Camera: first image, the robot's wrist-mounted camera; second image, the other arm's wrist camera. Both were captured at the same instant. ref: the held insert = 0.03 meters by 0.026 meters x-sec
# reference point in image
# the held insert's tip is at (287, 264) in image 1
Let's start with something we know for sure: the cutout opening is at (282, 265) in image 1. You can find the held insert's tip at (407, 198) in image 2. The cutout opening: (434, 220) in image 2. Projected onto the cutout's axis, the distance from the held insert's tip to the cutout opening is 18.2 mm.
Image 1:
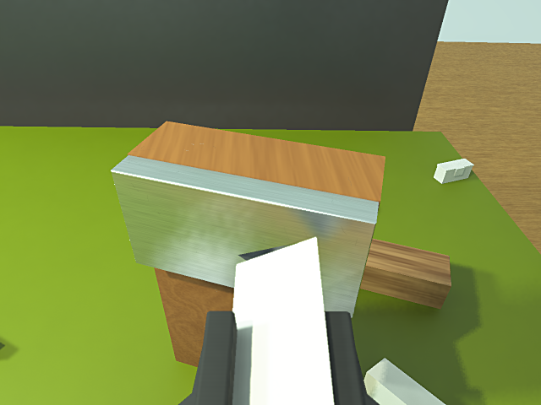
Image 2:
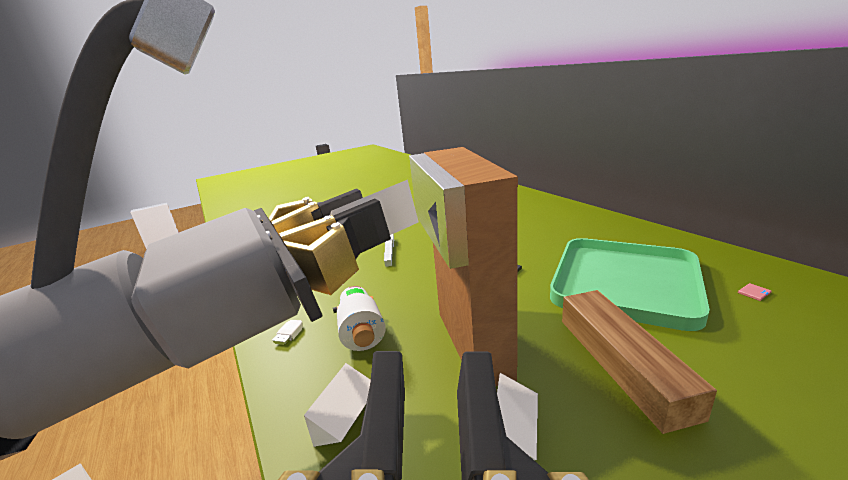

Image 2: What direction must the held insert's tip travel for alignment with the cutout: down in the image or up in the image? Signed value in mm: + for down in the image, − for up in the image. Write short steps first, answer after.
Tip at (407, 198), cutout at (434, 220)
Gap along the axis ≈ 18.2 mm
Pushed straight in, it lands at (433, 194)
Its miss has a component of 25.6 px up in the image
Scale that way ≈ 1.47 px/mm
Offset = 25.6 / 1.47 = 17.4 mm
So: 17.4
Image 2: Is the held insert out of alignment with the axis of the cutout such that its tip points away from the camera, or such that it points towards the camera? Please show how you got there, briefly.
If it were straight, the held insert would be seen about 82° from end-on
It's seen about 69° from end-on
Its rear end leans 82 - 69 = 13° towards the camera, so its tip points away from the camera
So: Away
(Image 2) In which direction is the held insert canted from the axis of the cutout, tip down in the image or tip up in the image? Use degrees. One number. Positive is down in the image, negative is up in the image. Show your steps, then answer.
Tip at (407, 198)
10 mm back along its center line: (393, 204)
If it were straight, that would be at (392, 201)
The difference has a component of 3.6 px down in the image
At about 1.54 px/mm, that's 3.6 / 1.54 = 2.3 mm
Its rear end leans asin(2.3 / 10) = 13° that way, so its tip points up in the image
So: -13
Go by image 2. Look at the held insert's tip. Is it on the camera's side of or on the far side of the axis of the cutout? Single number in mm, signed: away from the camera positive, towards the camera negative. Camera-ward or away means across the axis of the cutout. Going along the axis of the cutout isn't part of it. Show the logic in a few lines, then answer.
Image 2: tip at (407, 198), cutout at (434, 220)
Image 1: tip at (287, 264), cutout at (282, 265)
Let g be the gap along the axis, d the offset away from image 2's camera, and s the offset downward in image 2
s ≈ -17.5 mm
In image 2 it looks 15.2 mm out along the axis: 0.98 g + 0.2 d + 0.01 s = 15.2
In image 1 it looks 1.3 mm across the axis (right is positive): -0.85 d + 0.53 s = 1.3
Solving: g = 18.2 mm, d = -12.4 mm
So: -12.4
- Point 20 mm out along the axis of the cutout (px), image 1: (268, 303)
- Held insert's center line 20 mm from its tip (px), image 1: (288, 318)
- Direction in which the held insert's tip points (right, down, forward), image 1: [0.00, -0.71, 0.70]
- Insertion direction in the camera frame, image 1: [0.29, -0.58, 0.77]
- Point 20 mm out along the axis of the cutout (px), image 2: (406, 225)
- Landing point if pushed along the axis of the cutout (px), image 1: (299, 231)
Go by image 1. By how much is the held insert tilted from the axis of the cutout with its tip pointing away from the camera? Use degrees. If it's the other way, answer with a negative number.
-5
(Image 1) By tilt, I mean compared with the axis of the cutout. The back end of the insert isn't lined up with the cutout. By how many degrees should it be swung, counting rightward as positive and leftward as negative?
-18°
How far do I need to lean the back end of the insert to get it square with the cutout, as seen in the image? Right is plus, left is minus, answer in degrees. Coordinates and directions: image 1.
-18°
